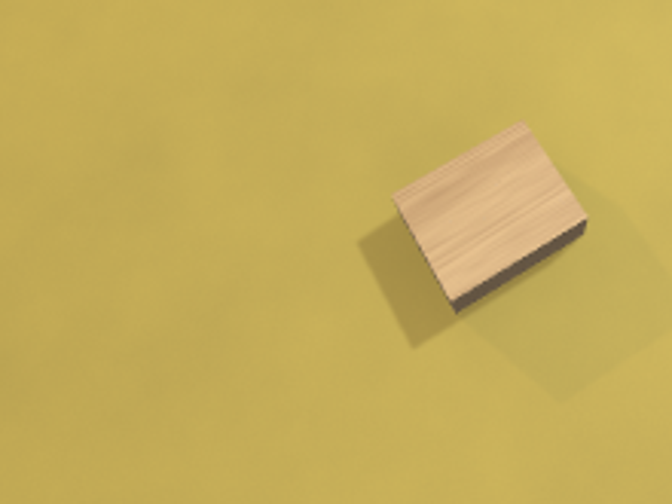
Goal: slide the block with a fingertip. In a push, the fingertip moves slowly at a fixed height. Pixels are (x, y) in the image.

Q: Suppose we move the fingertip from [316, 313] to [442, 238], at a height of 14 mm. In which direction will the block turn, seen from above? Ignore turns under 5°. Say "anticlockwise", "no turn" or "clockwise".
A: no turn
